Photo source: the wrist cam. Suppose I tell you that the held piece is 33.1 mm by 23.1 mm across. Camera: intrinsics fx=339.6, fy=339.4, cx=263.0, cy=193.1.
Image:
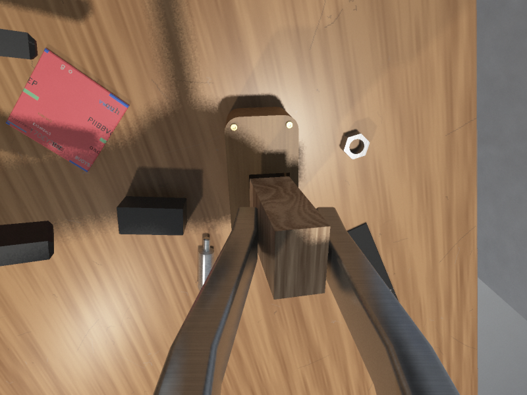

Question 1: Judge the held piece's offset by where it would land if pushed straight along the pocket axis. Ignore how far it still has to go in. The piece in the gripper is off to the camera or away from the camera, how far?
To the camera, 1.2 mm.

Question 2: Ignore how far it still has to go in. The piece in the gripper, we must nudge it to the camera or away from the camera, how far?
Away from the camera, 1.2 mm.

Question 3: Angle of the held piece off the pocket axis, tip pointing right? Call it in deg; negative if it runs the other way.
-6

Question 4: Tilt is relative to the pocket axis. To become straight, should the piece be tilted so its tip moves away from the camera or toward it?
It should be tilted so its tip moves away from the camera.

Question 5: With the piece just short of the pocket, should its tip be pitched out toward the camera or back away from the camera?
Back away from the camera

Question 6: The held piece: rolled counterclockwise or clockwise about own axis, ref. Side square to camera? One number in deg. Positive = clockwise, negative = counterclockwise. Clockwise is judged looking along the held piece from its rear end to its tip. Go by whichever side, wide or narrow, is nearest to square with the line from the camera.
26

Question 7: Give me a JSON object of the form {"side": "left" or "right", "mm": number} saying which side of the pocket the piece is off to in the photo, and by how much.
{"side": "left", "mm": 1.0}

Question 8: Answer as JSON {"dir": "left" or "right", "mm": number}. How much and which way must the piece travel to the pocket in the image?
{"dir": "right", "mm": 1.0}

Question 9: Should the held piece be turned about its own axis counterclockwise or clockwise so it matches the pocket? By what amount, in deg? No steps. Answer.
counterclockwise, 2°

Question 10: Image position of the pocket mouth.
(269, 200)

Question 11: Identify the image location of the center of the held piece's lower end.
(269, 204)

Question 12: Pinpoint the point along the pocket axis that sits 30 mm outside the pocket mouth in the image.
(275, 221)

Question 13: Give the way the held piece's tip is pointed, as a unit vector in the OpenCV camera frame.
[-0.19, -0.36, 0.91]

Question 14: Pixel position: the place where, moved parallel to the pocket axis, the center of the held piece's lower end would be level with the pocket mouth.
(268, 199)

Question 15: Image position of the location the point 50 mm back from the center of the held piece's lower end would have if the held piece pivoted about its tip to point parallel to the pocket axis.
(279, 246)
